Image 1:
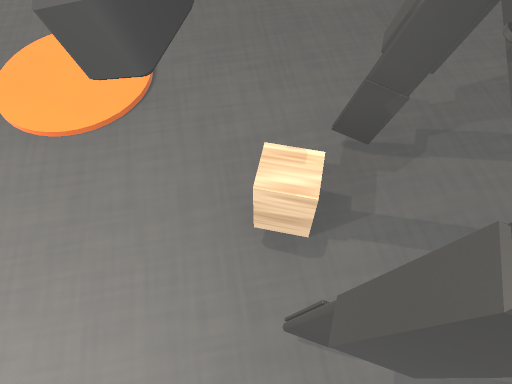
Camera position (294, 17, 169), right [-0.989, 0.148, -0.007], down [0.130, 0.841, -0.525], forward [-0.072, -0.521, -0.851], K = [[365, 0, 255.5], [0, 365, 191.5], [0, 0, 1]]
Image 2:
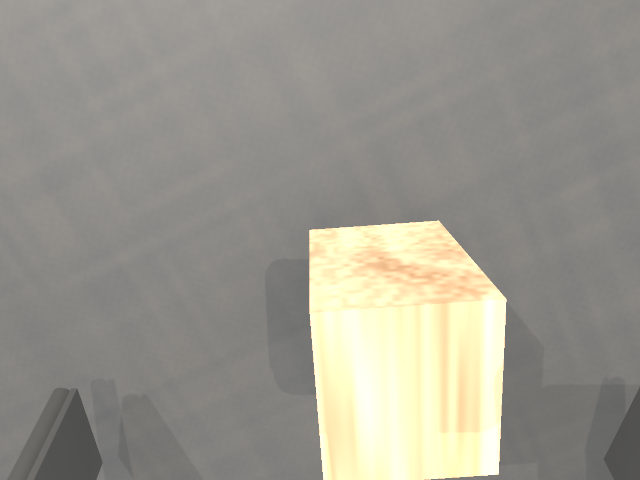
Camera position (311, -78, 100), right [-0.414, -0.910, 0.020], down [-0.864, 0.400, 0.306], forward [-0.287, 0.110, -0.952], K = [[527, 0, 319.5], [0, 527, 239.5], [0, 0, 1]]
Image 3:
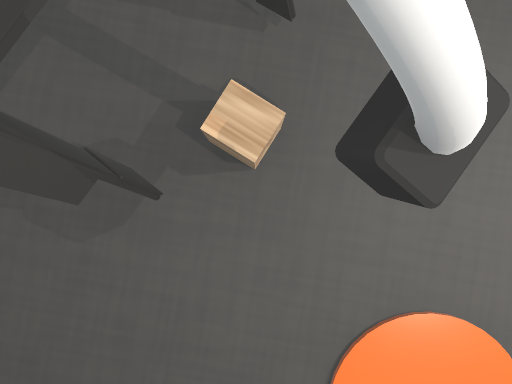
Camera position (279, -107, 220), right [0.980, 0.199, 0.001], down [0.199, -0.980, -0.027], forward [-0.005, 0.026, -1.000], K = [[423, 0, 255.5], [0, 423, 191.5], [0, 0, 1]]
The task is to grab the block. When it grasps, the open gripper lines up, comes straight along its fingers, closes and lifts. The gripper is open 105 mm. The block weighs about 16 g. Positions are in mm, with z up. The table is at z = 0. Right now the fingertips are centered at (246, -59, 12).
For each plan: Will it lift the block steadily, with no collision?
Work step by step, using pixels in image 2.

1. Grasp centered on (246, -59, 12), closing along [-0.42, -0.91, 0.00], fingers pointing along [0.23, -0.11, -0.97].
Open fingertips: (91, 426) and (619, 424)
Their height above the table: 12 mm
Way in: clear.
The fingers overlap it by 7 mm from their tips.
They only catch its edge, so the first finger pushes it aside.
Answer: No.
